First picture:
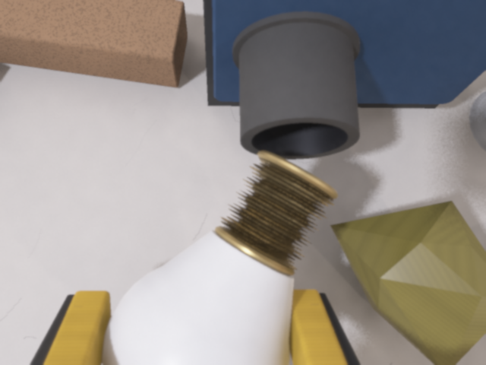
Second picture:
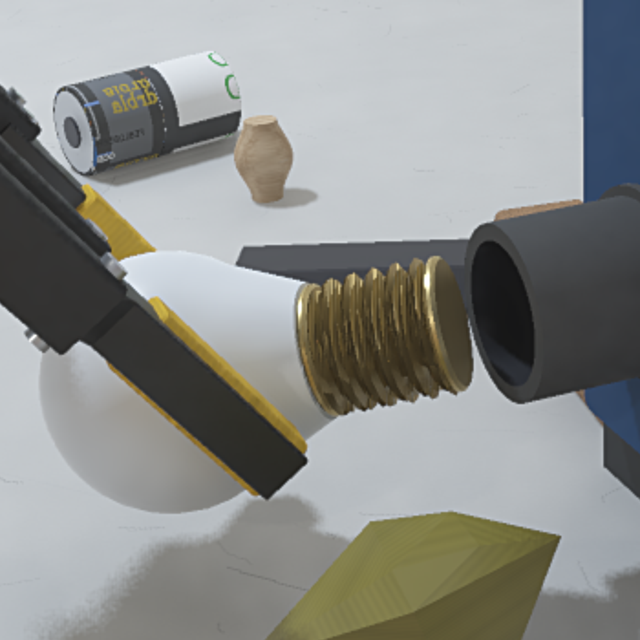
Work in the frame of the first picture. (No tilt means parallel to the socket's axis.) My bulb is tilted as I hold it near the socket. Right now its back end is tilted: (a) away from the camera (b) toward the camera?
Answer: a
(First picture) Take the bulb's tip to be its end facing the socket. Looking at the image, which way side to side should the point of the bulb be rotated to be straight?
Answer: Left
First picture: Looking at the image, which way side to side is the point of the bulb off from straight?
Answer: Right
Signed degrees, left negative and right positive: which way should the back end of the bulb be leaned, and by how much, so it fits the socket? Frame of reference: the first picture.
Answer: +32°
